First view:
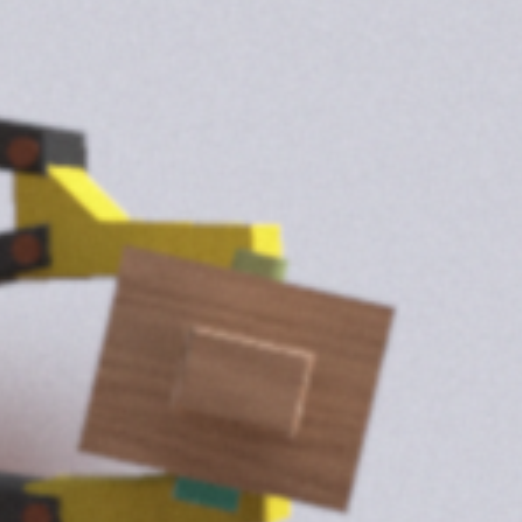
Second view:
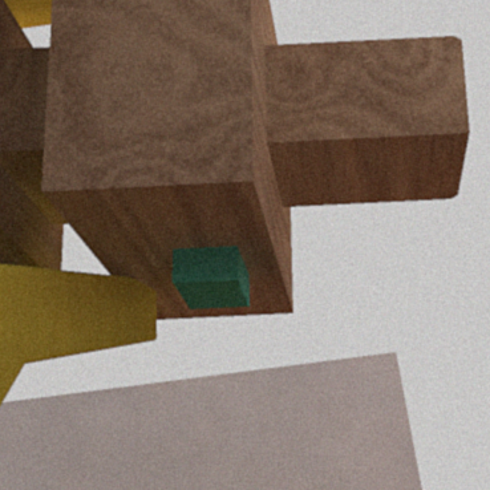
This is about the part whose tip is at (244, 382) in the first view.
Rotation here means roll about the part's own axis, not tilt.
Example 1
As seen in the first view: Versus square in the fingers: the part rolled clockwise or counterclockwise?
Clockwise
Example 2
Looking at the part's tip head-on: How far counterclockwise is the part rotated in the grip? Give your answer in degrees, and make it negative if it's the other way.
-15.3
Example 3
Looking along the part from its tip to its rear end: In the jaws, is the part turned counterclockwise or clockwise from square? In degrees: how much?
Clockwise, 15.3°
